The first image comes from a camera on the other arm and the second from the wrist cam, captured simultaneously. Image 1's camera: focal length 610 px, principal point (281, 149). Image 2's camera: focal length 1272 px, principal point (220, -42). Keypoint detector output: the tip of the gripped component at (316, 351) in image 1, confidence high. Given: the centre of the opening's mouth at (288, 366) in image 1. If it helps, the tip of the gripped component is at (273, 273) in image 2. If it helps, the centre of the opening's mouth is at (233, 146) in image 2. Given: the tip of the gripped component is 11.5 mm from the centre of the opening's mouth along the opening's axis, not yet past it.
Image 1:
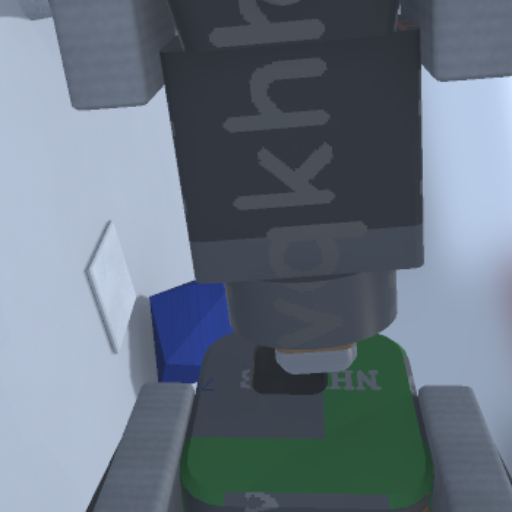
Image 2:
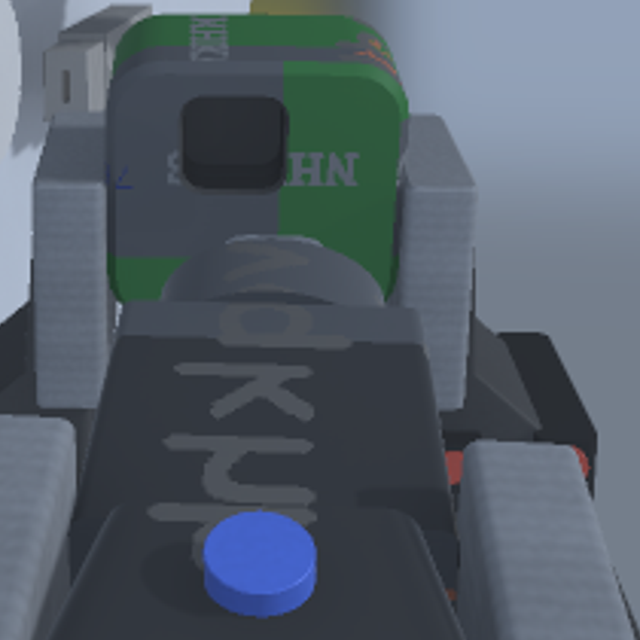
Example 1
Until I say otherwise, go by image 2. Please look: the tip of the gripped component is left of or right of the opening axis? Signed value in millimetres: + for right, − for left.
3.5
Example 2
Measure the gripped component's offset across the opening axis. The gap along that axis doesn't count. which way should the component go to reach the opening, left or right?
left
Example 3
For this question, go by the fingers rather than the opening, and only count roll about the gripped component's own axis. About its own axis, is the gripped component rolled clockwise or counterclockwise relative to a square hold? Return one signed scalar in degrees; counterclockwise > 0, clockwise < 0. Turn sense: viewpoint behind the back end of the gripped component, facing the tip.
1.5
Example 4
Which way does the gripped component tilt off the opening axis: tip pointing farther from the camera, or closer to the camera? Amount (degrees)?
2.2° farther
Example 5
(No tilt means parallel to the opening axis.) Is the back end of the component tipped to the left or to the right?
left
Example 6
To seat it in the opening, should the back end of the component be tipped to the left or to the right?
right
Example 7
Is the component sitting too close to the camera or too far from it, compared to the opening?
Too far
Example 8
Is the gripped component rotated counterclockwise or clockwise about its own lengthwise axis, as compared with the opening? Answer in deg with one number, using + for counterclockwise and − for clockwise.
1.5
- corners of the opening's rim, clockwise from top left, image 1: (256, 342), (322, 343), (325, 392), (251, 391)
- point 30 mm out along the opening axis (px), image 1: (286, 208)
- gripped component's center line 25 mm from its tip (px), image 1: (302, 196)
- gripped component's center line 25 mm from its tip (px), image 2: (268, 414)
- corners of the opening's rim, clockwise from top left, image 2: (183, 100), (285, 101), (282, 191), (182, 190)
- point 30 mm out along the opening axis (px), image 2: (241, 291)
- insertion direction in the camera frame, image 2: [-0.02, -0.33, 0.94]
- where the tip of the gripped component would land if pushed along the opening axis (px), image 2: (268, 219)
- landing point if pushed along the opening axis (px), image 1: (316, 411)
